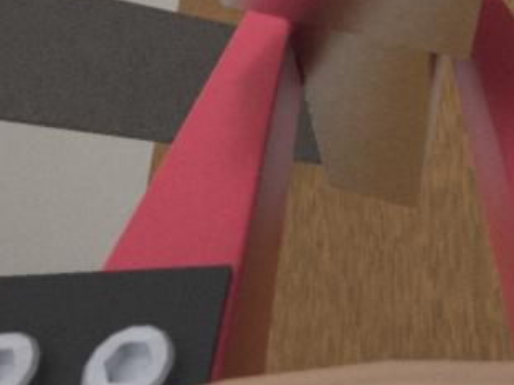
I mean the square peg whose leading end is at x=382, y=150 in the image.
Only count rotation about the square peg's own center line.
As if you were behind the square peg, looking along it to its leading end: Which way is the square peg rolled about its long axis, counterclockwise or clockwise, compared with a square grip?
clockwise
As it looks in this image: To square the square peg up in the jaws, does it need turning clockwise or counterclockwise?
counterclockwise
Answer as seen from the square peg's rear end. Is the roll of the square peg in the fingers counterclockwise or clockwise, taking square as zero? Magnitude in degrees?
clockwise, 17 degrees
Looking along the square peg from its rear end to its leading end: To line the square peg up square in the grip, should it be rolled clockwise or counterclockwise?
counterclockwise
